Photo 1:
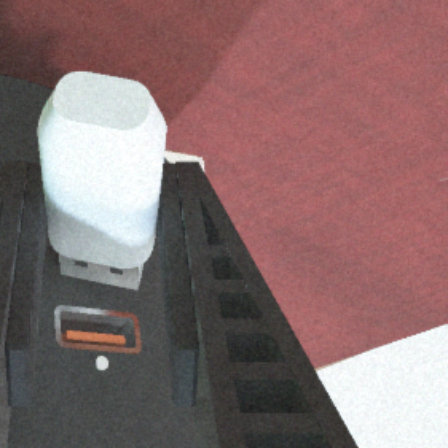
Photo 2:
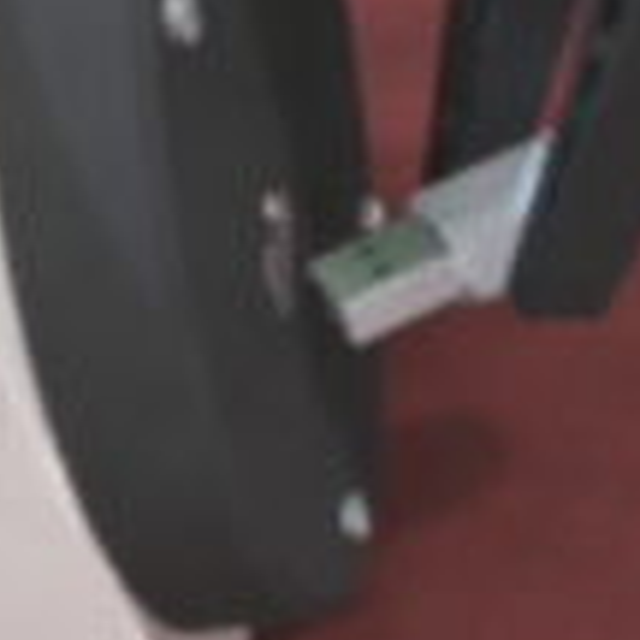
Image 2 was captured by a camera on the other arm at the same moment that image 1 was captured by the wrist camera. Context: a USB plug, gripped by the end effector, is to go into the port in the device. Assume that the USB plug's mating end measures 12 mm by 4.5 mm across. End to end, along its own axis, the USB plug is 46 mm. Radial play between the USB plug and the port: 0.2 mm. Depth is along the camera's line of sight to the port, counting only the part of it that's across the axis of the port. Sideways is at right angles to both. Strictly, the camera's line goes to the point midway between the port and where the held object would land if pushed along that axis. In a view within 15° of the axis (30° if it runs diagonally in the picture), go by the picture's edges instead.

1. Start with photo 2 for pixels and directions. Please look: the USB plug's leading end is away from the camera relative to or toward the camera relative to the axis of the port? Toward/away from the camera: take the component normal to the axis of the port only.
away

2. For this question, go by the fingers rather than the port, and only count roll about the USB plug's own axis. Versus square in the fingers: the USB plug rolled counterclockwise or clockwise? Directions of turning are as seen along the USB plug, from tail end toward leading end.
clockwise

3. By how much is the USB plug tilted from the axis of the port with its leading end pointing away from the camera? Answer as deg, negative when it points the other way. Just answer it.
-19

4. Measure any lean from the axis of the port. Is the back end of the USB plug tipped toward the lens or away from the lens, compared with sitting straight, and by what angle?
Away from the lens, 19°

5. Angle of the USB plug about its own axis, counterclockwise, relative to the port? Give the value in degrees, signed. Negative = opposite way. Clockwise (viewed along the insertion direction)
-17

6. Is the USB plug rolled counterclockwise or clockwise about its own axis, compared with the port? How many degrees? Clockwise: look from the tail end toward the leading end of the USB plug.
clockwise, 17°

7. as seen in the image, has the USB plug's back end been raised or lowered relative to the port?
it's been raised.
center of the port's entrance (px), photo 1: (98, 329)
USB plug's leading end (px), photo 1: (102, 269)
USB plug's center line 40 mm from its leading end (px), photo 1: (102, 130)
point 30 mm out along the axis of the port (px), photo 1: (201, 244)
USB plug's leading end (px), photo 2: (329, 305)
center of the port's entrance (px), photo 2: (281, 246)
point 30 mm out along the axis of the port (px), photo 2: (592, 206)
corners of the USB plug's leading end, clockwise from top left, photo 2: (304, 265), (339, 308), (355, 347), (319, 302)
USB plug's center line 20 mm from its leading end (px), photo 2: (510, 218)
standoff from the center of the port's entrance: 3 mm
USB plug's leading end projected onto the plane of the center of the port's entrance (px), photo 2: (301, 309)
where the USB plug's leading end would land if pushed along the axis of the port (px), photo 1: (94, 276)
